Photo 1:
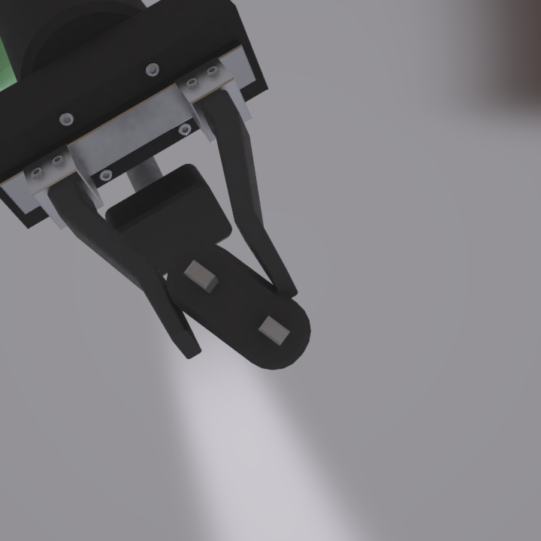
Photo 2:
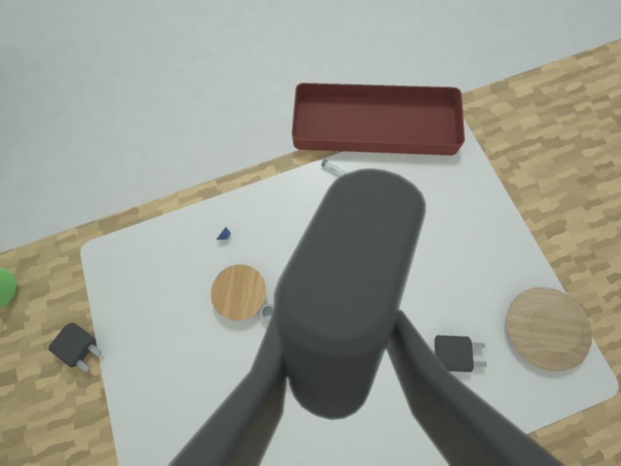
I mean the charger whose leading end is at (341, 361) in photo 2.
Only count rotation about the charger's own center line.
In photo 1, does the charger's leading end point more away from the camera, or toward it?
toward
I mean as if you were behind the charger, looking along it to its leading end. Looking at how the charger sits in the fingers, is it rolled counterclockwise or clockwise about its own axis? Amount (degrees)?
clockwise, 22.3°
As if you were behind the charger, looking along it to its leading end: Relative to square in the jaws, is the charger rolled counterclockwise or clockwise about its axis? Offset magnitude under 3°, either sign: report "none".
clockwise
